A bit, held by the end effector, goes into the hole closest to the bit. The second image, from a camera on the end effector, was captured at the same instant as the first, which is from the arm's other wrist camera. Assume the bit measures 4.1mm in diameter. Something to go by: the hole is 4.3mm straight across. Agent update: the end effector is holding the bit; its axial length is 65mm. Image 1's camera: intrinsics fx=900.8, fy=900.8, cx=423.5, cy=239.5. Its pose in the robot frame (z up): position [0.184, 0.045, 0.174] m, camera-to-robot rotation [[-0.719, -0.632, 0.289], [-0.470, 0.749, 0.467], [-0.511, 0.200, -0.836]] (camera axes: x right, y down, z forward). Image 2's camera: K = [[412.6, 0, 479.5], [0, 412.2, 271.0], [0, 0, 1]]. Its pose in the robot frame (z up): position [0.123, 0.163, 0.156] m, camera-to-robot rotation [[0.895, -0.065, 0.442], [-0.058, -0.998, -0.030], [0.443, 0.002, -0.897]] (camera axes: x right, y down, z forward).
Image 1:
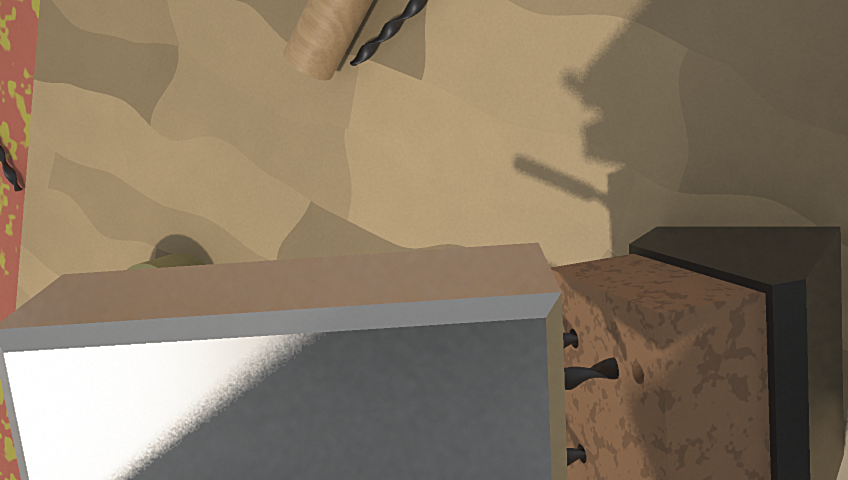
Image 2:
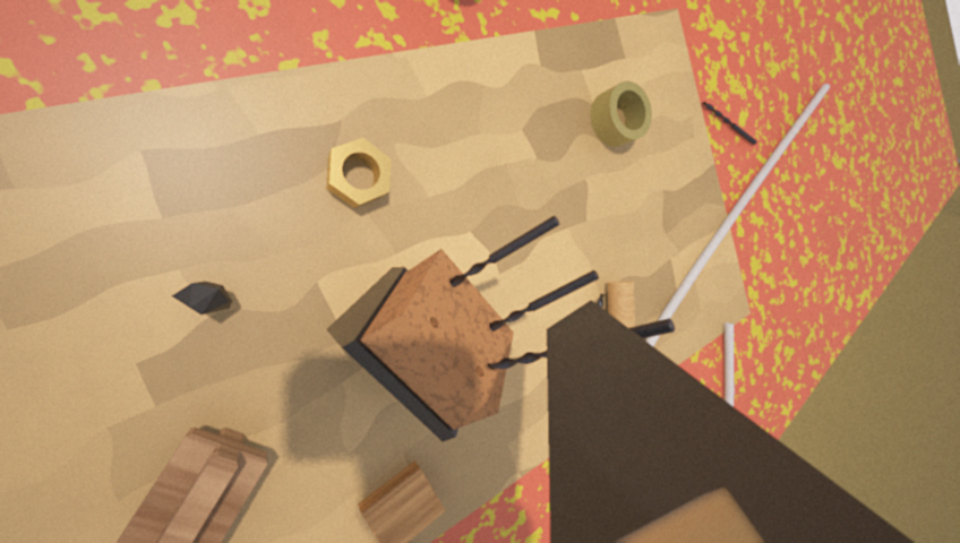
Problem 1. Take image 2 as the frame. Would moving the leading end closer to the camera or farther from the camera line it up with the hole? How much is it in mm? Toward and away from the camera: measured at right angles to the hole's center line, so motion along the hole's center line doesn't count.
Closer, 2.1 mm
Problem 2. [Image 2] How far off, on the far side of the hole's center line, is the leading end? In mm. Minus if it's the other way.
2.1
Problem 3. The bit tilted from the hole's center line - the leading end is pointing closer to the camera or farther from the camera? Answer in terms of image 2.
Farther
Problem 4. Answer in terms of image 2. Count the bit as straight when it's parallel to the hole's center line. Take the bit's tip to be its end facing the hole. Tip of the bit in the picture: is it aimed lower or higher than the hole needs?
higher
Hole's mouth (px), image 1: (637, 373)
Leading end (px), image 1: (615, 368)
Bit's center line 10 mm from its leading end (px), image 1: (571, 377)
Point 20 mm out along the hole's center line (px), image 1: (538, 393)
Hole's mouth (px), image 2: (480, 371)
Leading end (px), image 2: (490, 366)
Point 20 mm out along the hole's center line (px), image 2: (524, 351)
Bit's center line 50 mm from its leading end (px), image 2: (619, 337)
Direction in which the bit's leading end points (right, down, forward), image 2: [-0.75, 0.31, 0.59]
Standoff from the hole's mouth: 3.6 mm
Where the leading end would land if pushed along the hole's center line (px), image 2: (482, 369)
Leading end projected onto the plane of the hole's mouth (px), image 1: (632, 364)
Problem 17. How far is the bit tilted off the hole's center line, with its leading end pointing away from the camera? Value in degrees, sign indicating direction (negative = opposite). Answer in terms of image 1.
11
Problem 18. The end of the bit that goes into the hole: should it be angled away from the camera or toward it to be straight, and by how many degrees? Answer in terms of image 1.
Toward the camera, 11°
